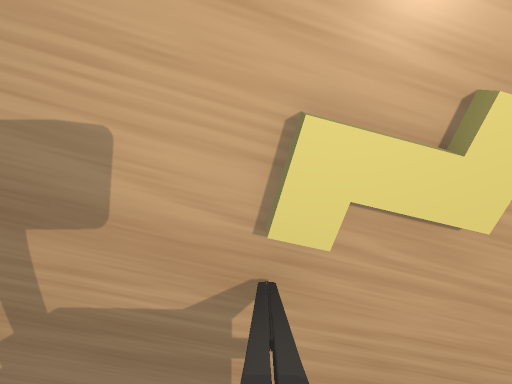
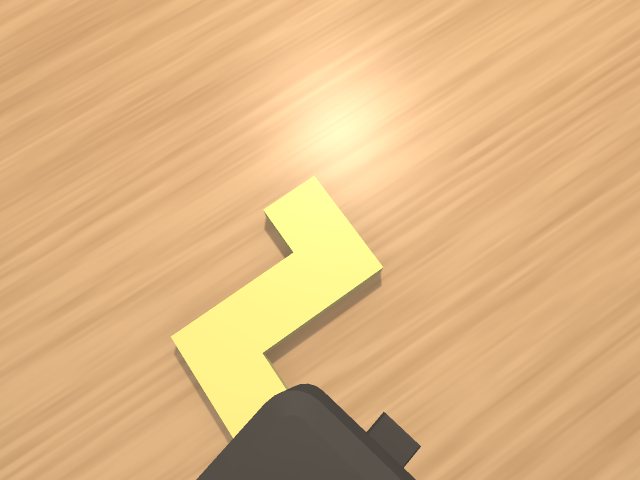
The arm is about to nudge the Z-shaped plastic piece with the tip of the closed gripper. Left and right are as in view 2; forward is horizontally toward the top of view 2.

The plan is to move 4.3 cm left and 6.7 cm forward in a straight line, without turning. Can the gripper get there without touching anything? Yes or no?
No
